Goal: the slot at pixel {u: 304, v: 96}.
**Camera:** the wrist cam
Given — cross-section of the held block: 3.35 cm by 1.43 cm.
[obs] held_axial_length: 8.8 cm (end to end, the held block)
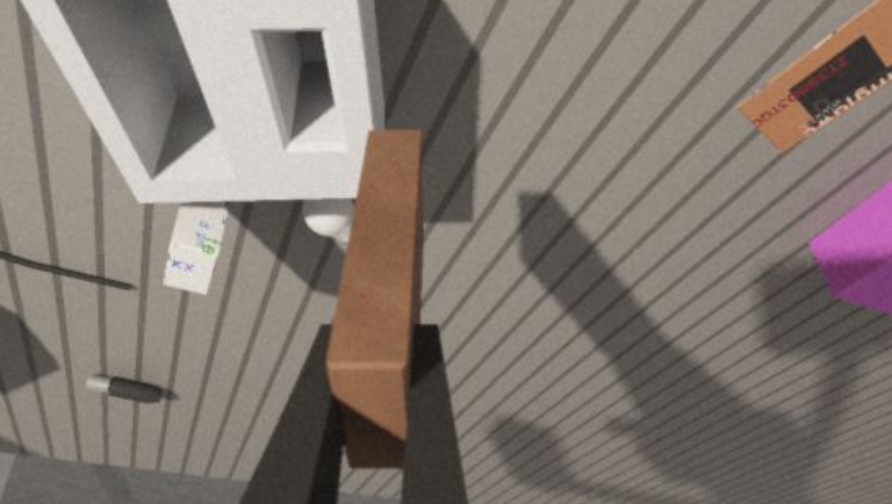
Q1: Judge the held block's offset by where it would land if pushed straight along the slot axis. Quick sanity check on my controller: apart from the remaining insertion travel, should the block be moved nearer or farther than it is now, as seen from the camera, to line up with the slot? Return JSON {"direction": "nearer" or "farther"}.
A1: {"direction": "nearer"}
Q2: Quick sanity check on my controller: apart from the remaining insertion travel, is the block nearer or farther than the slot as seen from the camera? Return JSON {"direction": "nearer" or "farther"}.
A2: {"direction": "farther"}
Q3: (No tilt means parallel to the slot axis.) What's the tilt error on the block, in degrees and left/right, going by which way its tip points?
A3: 4° right
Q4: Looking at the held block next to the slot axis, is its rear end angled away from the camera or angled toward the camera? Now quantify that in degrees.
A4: toward, 11°
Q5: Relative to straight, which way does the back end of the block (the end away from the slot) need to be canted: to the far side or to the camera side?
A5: Far side
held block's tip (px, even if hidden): (398, 183)
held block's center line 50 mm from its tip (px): (387, 295)
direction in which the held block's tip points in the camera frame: [0.00, -0.75, 0.67]
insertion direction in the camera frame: [-0.04, -0.86, 0.51]
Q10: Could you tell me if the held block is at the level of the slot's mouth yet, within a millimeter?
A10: no
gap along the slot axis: 24 mm
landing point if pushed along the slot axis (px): (398, 129)
